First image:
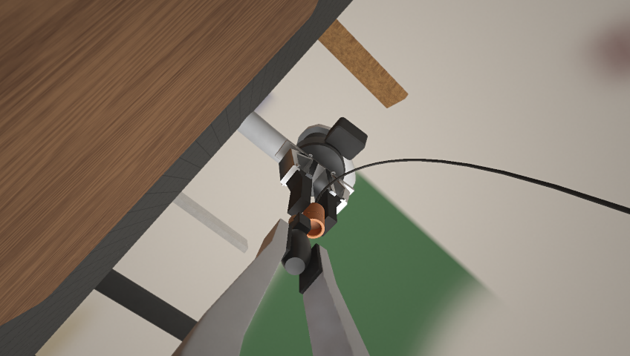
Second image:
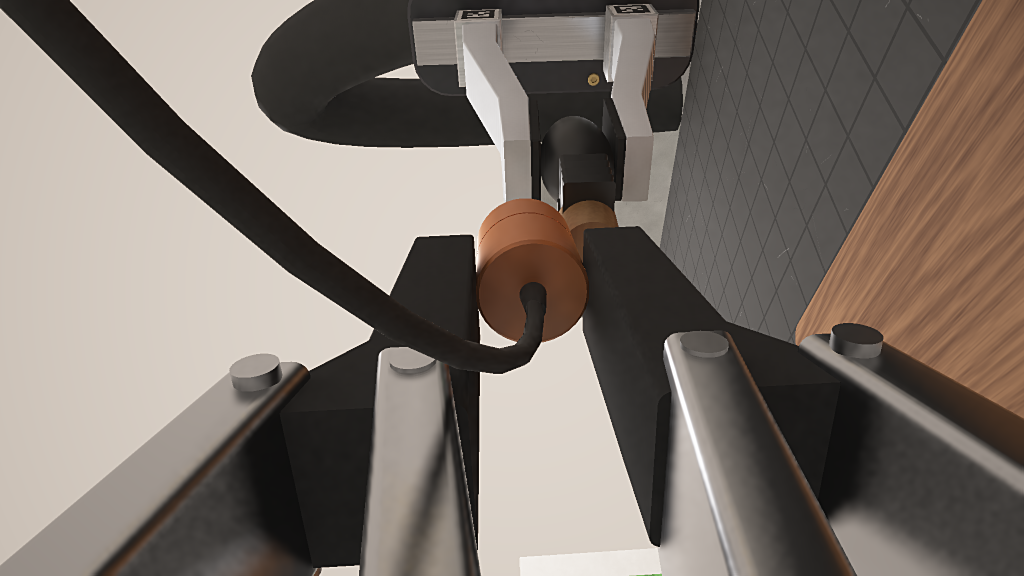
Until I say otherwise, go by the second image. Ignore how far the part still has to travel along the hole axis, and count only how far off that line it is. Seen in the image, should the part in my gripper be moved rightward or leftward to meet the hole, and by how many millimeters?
Leftward, 12 mm

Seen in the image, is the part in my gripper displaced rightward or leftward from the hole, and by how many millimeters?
Rightward, 12 mm

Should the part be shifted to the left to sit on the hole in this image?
Yes

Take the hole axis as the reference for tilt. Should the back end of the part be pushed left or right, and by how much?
Left, 6°

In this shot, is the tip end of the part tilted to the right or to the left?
It's tilted to the left.

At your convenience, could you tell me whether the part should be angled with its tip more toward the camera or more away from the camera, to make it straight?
Toward

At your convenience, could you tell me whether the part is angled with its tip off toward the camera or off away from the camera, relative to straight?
Away

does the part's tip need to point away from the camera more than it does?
no

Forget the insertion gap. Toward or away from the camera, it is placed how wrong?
Too far away from the camera
